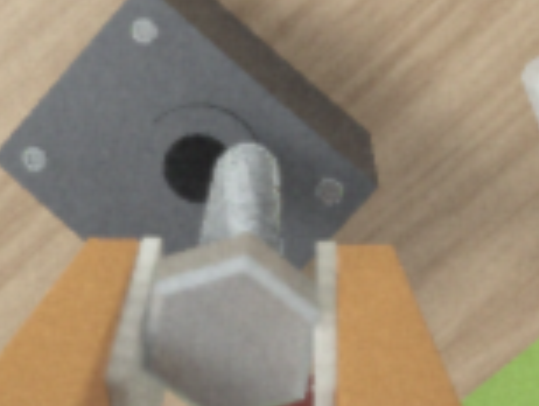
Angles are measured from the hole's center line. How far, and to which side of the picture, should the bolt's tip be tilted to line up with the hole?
3° to the right
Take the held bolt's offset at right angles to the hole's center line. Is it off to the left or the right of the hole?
right
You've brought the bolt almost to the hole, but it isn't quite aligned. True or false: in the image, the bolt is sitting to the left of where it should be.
False
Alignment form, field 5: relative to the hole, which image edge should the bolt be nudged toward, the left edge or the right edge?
Left edge
